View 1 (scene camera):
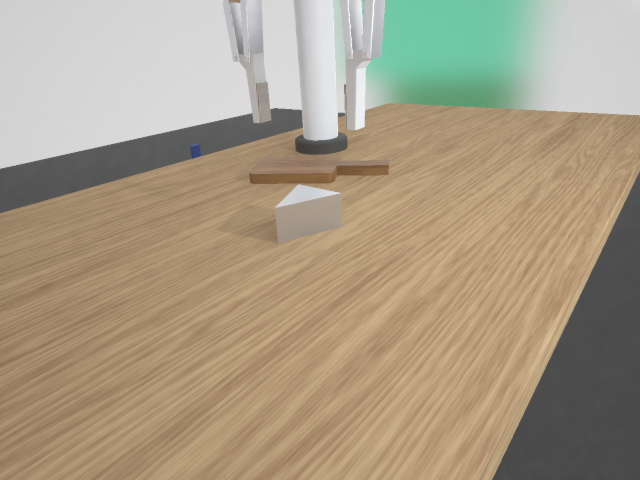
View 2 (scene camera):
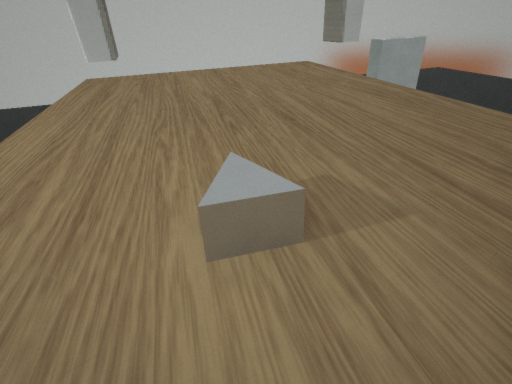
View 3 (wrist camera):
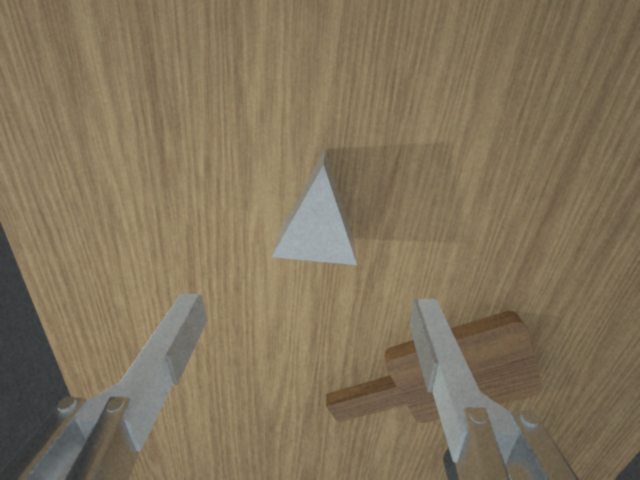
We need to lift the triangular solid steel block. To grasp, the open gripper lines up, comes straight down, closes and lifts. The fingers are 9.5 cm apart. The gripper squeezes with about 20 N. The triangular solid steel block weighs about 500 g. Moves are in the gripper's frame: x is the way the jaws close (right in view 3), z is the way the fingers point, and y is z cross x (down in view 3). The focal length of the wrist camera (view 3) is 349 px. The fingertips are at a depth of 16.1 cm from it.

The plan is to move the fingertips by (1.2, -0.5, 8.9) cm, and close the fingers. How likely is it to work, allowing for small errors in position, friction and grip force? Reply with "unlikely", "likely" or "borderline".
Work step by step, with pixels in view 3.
Open fingertips: (263, 217) and (404, 219)
Their height above the table: 1.3 cm
Way in: clear.
The fingers overlap it by 2.3 cm from their tips.
Width at the pads: 4.3 cm
Once gripped, the pads press on it about 25° from head-on.
Weight: about 500 g
Center of mass: (318, 219), 0.1 cm horizontally from the middle of where it's gripped
The pads can hold that.
Answer: likely

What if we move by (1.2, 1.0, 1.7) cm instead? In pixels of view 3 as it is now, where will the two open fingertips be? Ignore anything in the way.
(241, 302) and (426, 306)

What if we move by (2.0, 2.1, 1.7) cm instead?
(259, 319) and (439, 323)

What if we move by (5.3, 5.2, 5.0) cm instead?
(321, 321) and (468, 324)

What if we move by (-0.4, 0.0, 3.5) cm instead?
(218, 266) and (391, 269)
